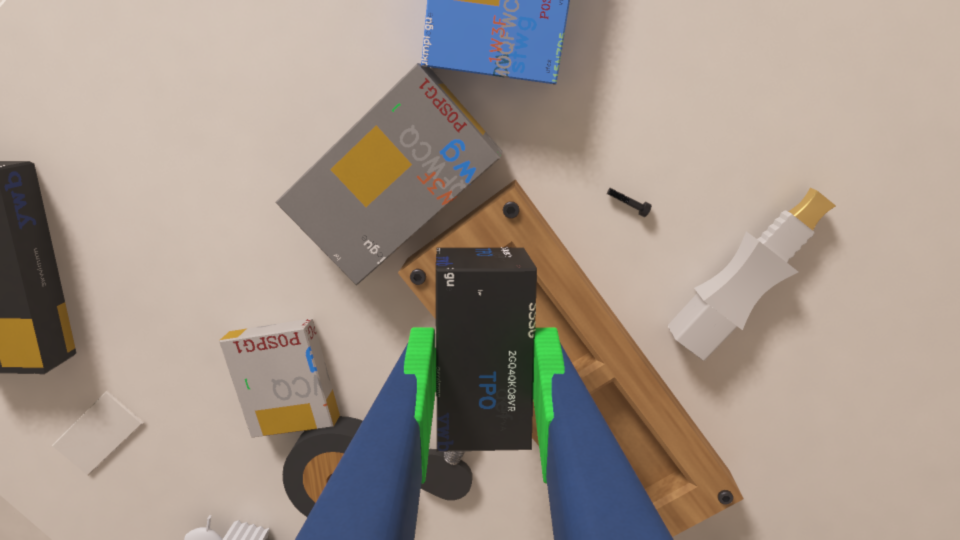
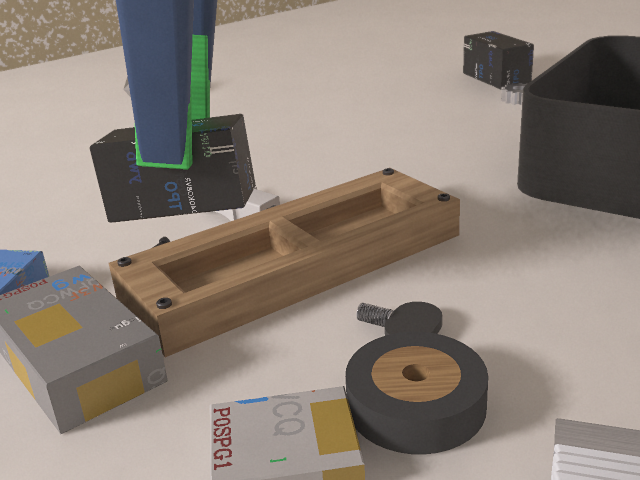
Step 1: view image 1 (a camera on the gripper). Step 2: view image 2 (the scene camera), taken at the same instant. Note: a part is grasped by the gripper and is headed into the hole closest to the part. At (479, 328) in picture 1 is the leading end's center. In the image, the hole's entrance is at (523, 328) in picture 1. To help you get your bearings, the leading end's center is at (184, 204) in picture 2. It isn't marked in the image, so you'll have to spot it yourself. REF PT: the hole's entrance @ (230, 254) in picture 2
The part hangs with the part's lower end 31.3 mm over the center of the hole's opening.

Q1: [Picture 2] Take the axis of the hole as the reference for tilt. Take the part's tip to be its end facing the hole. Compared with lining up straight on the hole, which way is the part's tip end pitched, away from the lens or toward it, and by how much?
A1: Toward the lens, 8°
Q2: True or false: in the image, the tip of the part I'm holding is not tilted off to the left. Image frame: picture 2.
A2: True
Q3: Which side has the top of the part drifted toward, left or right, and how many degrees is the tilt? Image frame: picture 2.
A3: Left, 3°
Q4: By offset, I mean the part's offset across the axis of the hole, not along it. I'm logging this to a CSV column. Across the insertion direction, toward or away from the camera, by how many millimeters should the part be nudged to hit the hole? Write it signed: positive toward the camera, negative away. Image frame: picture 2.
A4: -10.8
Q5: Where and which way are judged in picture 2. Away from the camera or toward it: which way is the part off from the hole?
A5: toward
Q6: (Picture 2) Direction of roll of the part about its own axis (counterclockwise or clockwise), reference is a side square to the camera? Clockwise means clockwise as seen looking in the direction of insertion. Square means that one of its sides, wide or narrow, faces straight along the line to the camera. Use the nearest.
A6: Clockwise
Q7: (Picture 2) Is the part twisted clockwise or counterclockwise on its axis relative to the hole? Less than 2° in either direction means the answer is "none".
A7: Clockwise
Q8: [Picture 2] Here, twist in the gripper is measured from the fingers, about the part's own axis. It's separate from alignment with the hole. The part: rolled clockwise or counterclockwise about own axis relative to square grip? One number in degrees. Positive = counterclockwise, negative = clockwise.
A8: -1
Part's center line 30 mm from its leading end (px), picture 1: (485, 362)
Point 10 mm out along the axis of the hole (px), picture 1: (523, 338)
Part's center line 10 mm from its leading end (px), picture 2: (179, 181)
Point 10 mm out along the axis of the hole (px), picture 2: (227, 234)
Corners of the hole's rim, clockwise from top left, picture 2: (157, 262), (268, 223), (302, 246), (185, 289)
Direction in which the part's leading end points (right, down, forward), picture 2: [0.14, 0.93, 0.35]
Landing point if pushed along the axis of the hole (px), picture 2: (195, 271)
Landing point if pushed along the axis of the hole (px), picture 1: (485, 296)
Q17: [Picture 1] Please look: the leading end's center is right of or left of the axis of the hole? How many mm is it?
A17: Left, 15.3 mm
